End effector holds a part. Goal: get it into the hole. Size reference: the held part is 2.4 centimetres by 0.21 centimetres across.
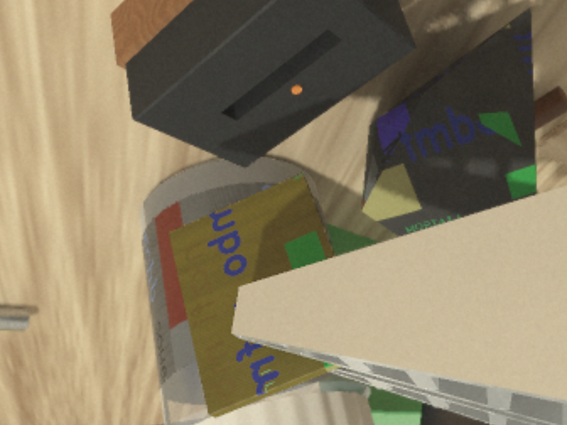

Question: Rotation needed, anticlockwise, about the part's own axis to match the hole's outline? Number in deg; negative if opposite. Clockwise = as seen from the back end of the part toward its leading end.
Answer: +24

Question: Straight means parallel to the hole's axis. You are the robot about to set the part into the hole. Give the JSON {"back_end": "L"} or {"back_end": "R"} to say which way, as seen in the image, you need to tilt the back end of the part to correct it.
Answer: {"back_end": "L"}

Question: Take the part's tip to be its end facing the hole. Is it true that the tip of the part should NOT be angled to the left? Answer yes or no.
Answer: yes

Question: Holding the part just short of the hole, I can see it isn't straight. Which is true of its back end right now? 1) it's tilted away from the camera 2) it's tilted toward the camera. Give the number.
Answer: 2
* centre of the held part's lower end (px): (237, 205)
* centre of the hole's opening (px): (279, 78)
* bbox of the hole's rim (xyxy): [220, 29, 342, 120]
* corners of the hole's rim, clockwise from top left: (220, 113), (327, 29), (342, 40), (236, 120)
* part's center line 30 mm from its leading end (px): (286, 372)
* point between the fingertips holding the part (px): (250, 319)
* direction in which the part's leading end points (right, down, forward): [-0.28, -0.80, 0.53]
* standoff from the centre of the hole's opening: 23 mm
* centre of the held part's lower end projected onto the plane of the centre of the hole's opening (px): (214, 94)
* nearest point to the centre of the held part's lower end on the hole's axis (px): (307, 187)
